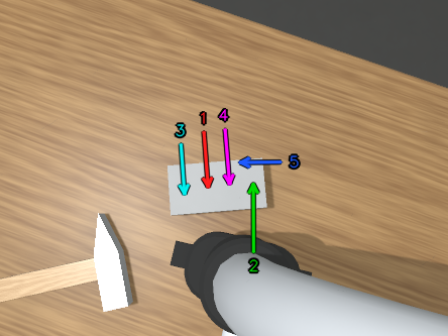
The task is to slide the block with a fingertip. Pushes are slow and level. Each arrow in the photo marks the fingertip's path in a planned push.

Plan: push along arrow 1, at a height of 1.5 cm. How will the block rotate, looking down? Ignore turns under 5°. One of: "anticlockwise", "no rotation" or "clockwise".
anticlockwise
